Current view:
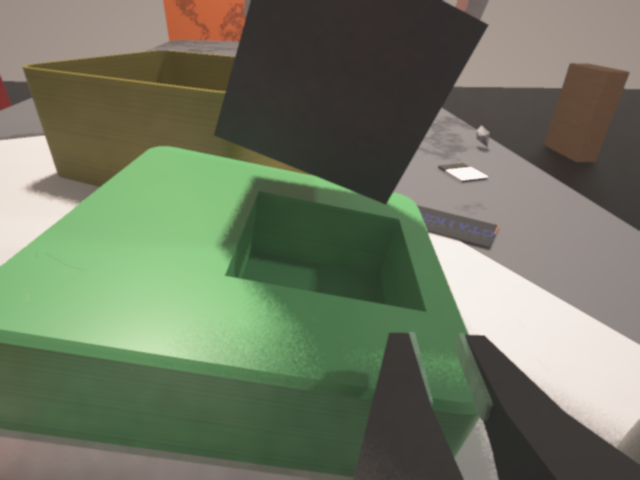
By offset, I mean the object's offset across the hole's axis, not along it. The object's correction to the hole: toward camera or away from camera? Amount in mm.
Toward camera, 28.5 mm.
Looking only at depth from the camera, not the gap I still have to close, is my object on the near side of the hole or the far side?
It's on the far side.
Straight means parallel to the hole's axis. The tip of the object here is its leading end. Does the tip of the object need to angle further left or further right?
Further right
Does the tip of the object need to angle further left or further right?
Further right
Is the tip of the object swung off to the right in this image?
No.
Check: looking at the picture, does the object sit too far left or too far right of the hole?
Too far left
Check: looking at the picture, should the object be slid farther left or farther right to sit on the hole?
Farther right
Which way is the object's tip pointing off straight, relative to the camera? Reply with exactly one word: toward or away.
away
